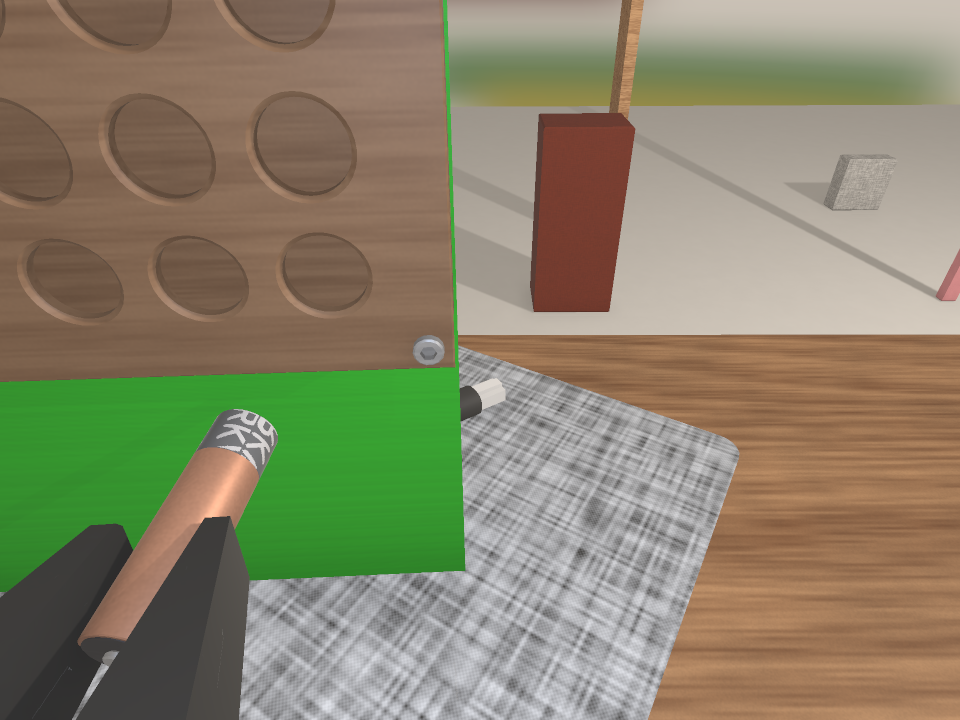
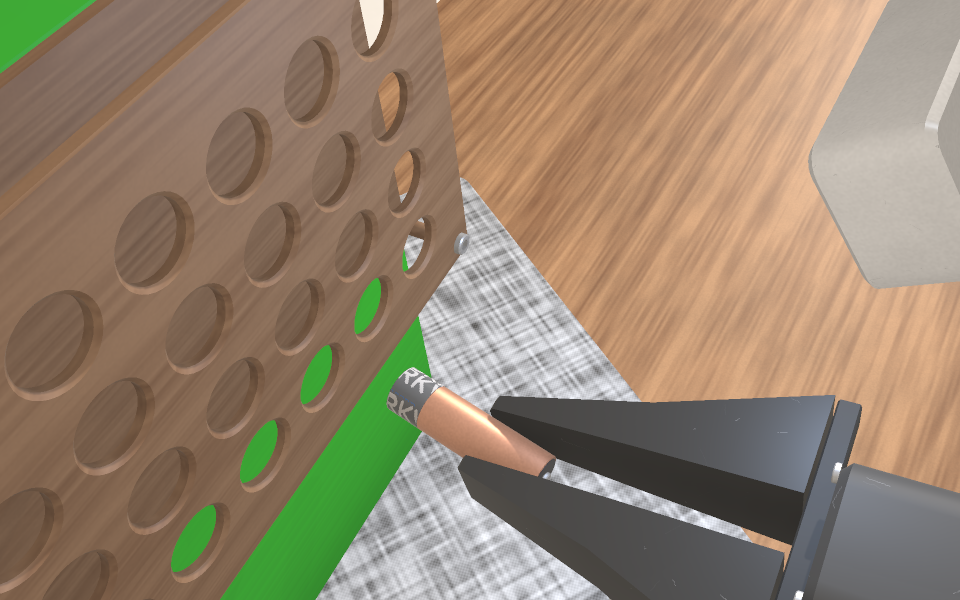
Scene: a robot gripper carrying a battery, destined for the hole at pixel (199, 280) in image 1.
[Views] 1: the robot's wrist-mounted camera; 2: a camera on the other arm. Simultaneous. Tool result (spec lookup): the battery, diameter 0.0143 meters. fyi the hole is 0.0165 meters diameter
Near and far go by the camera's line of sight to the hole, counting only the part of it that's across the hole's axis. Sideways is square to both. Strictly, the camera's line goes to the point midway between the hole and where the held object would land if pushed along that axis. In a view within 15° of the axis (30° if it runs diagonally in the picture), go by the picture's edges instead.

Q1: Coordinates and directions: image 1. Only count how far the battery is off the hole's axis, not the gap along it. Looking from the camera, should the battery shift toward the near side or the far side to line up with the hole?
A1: Near side
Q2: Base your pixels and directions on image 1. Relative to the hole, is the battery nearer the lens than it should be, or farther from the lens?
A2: Farther
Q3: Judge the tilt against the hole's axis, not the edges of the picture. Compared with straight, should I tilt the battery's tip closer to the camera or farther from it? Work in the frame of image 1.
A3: Farther from the camera.
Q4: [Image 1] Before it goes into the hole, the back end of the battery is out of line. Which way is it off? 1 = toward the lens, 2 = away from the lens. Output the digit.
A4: 2
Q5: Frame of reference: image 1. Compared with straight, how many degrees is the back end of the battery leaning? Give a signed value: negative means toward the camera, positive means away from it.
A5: +9°
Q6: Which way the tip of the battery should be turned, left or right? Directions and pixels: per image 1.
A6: It should be turned to the left.
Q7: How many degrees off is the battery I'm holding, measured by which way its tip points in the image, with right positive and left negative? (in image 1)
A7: 4°
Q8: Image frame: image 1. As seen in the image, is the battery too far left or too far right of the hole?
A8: Too far right
